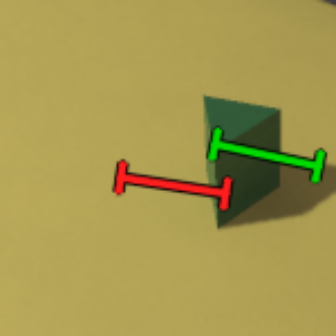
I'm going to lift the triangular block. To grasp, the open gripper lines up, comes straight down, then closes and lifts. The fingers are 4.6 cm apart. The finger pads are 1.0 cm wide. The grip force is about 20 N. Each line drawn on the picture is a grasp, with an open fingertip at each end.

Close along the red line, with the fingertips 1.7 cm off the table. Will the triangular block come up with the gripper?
No
